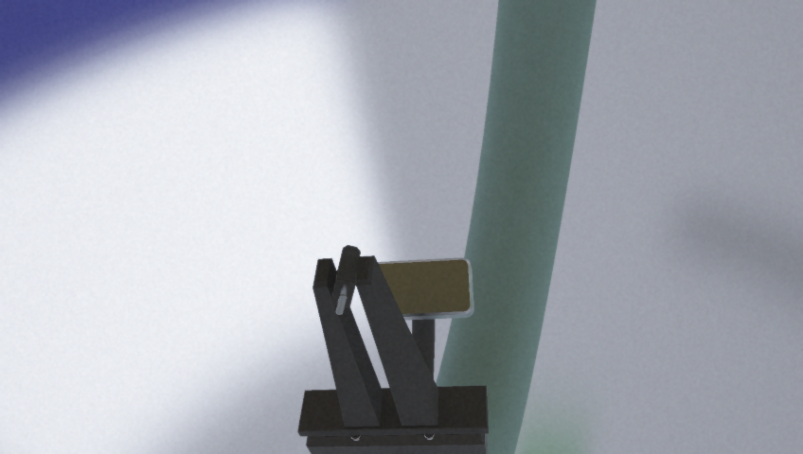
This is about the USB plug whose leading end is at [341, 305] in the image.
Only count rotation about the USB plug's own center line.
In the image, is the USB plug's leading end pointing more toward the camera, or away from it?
toward

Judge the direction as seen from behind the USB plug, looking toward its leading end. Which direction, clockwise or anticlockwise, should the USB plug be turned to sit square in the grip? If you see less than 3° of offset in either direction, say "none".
clockwise

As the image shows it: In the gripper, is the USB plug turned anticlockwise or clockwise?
clockwise
